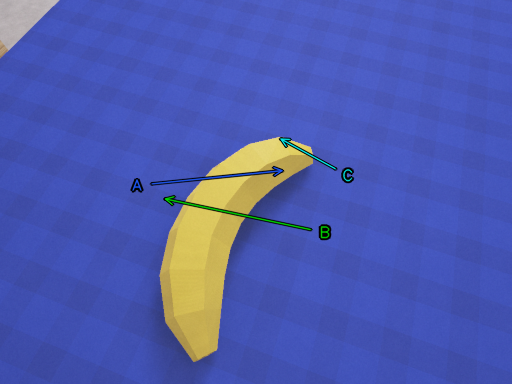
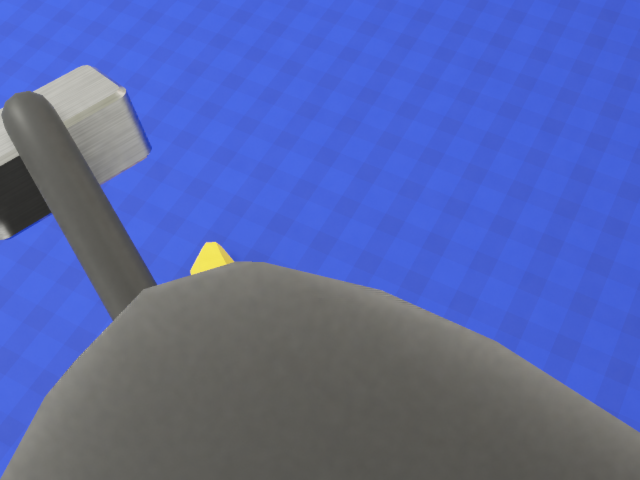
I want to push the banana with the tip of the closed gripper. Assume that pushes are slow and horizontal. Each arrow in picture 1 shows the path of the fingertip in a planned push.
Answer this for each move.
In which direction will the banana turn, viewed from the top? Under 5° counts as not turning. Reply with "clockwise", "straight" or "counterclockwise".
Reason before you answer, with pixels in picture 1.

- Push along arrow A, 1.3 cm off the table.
Center of mass: (225, 216)
Path: (151, 183) to (281, 170)
Looking along the push, its line passes 2.5 cm left of the center of mass.
Pushing on the left turns it clockwise.
Answer: clockwise
